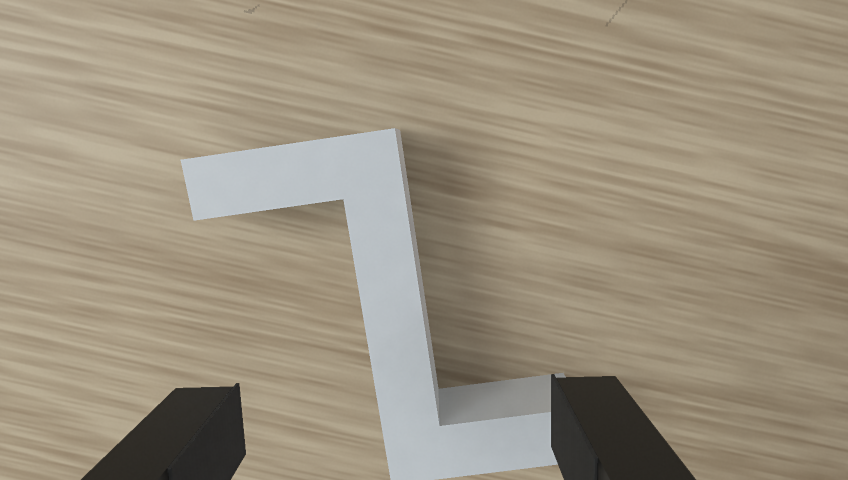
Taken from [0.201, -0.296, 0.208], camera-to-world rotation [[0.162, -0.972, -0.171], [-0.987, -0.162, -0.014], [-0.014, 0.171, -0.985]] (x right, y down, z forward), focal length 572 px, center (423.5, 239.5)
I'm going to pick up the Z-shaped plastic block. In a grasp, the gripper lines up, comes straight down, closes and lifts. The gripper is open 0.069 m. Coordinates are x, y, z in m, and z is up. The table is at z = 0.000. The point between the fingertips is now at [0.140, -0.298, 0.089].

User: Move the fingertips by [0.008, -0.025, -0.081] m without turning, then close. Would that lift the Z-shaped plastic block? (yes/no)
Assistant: no

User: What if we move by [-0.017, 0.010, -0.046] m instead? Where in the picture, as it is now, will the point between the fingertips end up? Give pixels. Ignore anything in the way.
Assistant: [363, 390]

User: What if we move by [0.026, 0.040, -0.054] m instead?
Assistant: [292, 233]

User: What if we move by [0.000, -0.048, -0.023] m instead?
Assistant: [580, 401]

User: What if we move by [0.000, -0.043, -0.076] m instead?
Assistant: [529, 333]

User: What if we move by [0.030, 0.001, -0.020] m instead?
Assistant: [413, 266]

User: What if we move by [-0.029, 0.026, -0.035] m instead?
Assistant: [298, 435]

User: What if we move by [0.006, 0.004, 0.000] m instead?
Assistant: [383, 385]

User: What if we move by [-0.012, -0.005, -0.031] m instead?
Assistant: [414, 403]
